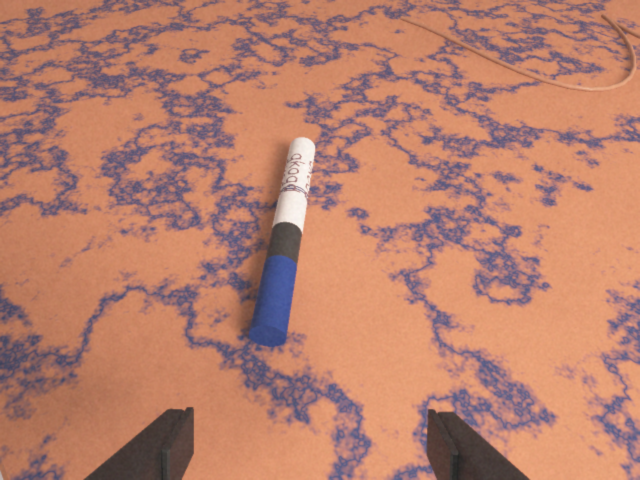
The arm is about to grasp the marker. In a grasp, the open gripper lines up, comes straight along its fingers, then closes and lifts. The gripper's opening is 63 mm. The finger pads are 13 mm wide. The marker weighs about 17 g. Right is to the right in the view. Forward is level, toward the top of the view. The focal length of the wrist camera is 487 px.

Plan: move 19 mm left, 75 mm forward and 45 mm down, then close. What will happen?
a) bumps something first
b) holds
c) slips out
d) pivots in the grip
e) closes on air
b
